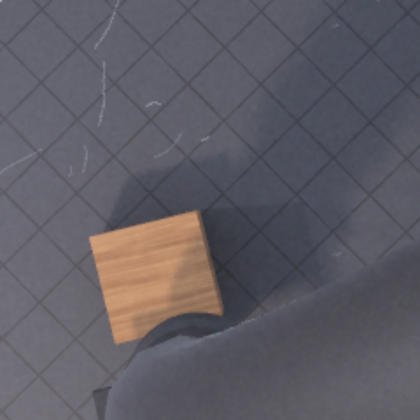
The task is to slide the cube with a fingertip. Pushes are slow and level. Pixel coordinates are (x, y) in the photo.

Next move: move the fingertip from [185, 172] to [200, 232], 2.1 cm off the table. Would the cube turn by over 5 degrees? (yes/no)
yes
